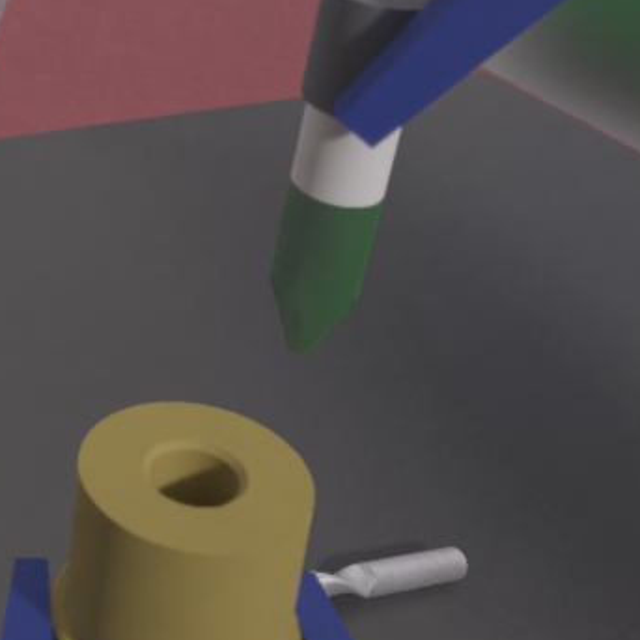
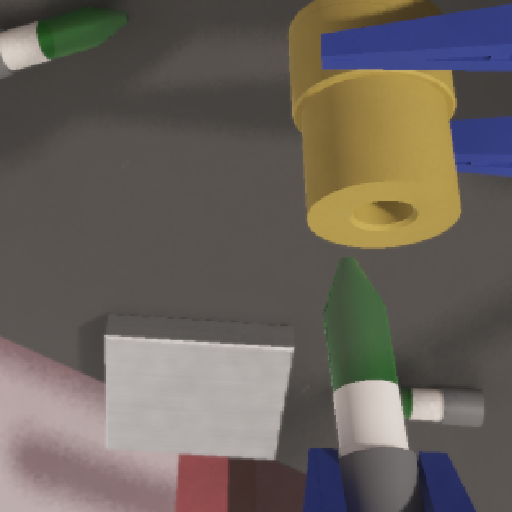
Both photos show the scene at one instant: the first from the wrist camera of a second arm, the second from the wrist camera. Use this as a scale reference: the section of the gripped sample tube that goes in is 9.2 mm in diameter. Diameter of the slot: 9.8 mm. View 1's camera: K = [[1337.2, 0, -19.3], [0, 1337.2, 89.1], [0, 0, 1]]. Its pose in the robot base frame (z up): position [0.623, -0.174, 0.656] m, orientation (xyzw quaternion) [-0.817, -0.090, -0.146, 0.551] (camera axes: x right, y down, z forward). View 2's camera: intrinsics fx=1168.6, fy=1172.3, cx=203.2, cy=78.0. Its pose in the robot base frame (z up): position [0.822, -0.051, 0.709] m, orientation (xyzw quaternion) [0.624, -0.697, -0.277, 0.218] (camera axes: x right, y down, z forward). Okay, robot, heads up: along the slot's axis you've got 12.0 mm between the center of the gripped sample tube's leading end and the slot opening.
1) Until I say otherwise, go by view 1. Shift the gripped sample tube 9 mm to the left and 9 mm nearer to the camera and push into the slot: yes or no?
No. Tilt the gripped sample tube's tail end 3° to the left and 3° further from the camera, pivoting on its tip. Then make that move, and guide it straight in.
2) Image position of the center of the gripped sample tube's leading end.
(299, 347)
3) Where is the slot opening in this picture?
(195, 472)
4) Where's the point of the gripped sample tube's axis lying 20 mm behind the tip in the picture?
(336, 187)
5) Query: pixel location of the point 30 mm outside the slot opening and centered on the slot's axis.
(231, 224)
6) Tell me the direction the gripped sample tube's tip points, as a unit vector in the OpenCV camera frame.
[-0.09, 0.90, 0.44]
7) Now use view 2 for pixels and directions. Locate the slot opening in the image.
(383, 216)
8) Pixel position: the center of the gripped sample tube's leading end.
(347, 260)
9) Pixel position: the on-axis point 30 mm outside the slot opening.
(401, 397)
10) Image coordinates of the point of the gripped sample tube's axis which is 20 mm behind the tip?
(365, 388)
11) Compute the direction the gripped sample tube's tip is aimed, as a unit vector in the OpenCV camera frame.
[-0.06, -0.82, 0.57]
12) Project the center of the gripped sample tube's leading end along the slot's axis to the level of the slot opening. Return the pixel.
(341, 188)
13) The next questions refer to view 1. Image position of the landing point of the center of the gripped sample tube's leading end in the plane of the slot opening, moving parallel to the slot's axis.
(283, 438)
